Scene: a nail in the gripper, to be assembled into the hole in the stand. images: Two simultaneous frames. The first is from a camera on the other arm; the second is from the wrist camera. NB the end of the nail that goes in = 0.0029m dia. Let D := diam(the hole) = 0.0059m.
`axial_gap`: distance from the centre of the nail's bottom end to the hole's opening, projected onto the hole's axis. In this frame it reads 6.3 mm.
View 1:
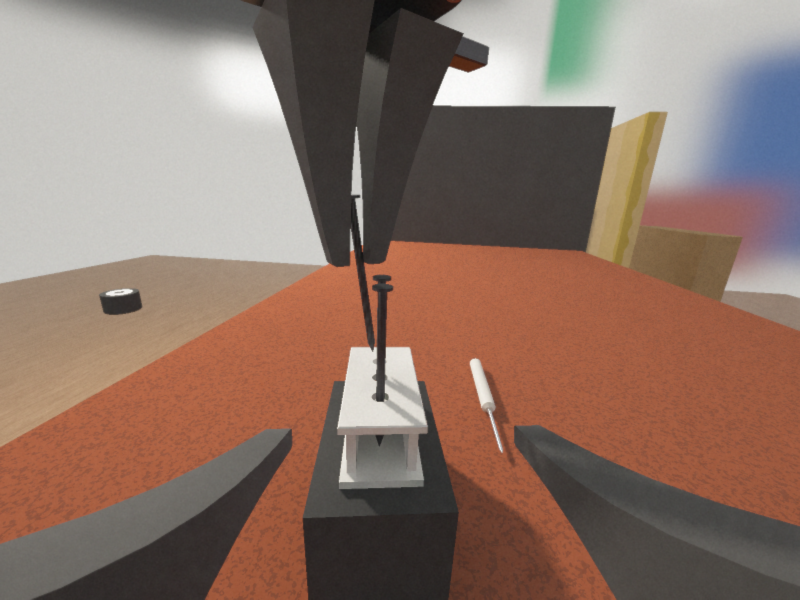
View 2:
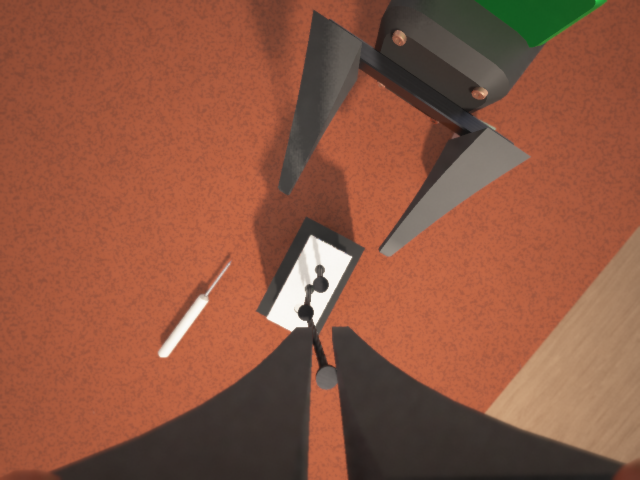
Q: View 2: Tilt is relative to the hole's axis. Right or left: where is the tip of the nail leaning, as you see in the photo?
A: left
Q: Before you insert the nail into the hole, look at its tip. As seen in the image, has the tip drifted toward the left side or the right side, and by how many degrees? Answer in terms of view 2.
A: The left side, 9 degrees
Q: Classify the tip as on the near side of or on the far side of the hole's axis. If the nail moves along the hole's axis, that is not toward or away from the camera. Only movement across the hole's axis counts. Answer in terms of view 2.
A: Near side
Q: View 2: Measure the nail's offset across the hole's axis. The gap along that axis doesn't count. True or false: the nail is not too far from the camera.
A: True
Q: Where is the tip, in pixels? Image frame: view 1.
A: (372, 351)
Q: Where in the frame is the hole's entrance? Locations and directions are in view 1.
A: (379, 361)
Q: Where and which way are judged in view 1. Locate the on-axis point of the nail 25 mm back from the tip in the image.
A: (364, 292)
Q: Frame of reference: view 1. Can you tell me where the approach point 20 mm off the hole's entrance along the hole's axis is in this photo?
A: (380, 315)
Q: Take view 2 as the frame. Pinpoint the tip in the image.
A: (306, 308)
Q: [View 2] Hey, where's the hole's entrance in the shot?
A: (299, 308)
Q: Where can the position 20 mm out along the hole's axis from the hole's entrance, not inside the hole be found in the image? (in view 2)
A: (295, 322)
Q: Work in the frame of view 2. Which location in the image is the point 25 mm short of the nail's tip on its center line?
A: (312, 327)
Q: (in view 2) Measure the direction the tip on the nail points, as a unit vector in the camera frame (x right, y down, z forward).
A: [-0.16, -0.02, 0.99]
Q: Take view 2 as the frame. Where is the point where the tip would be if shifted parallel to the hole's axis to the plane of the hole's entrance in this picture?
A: (306, 305)
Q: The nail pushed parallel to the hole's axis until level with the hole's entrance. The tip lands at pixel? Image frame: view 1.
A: (372, 366)
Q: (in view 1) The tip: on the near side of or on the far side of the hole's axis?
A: Near side
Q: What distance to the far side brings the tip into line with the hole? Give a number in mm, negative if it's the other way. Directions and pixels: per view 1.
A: 3.9
